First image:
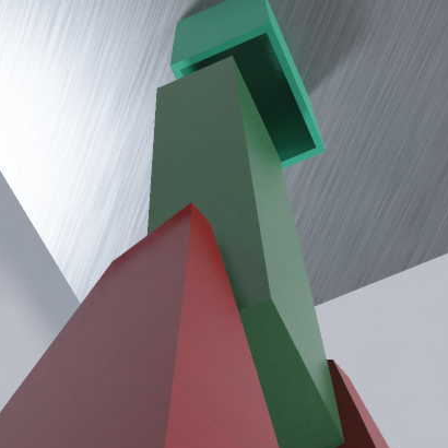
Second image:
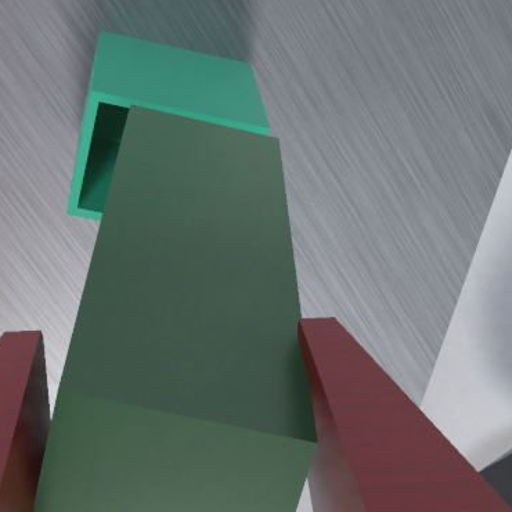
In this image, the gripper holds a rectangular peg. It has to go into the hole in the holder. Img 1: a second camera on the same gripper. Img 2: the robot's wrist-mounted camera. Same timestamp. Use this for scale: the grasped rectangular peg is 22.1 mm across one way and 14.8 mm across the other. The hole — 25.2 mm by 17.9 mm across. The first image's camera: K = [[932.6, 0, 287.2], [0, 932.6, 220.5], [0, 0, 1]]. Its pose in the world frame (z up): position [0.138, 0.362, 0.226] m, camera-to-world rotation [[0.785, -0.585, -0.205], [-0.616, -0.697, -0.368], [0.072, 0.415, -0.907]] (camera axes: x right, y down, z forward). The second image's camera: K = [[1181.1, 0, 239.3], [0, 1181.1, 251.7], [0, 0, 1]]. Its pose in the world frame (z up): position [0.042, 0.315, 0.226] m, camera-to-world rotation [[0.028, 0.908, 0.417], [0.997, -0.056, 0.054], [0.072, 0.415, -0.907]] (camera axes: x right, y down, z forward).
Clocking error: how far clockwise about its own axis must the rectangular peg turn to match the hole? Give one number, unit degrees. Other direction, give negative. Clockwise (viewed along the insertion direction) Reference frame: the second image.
0.1

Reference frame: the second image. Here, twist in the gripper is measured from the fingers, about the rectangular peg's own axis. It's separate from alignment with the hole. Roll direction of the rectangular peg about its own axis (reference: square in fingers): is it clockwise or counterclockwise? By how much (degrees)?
Clockwise, 14.5°

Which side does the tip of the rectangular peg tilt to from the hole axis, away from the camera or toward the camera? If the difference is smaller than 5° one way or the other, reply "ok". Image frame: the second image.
ok

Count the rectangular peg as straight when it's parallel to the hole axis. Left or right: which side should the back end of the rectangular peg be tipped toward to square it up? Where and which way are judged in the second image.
Right

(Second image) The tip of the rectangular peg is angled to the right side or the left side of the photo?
It is angled to the right side.

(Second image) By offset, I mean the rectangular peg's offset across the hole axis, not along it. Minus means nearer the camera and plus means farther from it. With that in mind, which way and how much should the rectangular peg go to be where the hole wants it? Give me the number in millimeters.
+4.2 mm

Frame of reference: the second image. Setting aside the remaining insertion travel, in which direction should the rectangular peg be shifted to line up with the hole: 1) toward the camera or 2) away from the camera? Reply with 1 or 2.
2
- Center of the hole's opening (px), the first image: [249, 109]
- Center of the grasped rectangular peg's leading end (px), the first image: [220, 124]
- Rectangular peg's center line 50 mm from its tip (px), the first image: [233, 261]
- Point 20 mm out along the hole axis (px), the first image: [253, 144]
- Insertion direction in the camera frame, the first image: [-0.07, -0.41, 0.91]
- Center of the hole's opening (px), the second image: [167, 172]
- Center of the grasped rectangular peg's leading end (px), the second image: [193, 167]
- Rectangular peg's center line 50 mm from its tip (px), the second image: [182, 325]
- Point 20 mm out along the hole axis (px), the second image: [169, 222]
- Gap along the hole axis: 10.2 mm
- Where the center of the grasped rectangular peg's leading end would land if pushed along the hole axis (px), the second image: [191, 145]
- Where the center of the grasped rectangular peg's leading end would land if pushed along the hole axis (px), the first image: [219, 107]

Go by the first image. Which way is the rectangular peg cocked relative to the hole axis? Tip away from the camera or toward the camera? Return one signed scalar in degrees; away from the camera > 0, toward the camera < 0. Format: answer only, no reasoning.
-3.3

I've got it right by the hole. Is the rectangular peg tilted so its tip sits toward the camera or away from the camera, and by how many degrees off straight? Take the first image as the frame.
Tip toward the camera, 3.3°
